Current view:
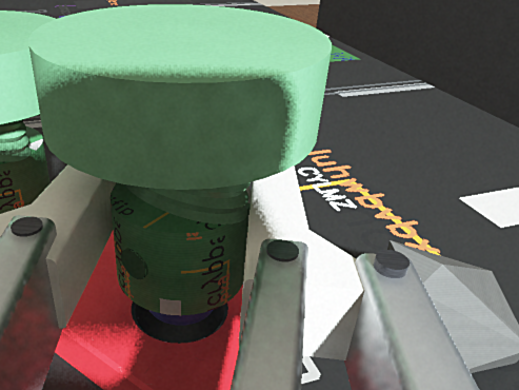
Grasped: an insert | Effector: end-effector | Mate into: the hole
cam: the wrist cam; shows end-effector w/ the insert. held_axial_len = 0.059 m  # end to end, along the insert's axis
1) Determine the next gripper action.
It's lined up and straight, so slide it straight in.
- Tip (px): [181, 300]
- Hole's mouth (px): [179, 306]
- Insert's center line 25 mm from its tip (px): [181, 209]
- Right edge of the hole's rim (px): [224, 306]
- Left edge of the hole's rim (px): [135, 306]
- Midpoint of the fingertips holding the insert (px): [187, 180]
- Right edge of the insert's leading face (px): [214, 300]
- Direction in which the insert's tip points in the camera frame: [-0.02, 0.83, 0.56]
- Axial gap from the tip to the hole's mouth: 1.8 mm
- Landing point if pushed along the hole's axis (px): [181, 306]
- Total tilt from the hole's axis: 0 degrees
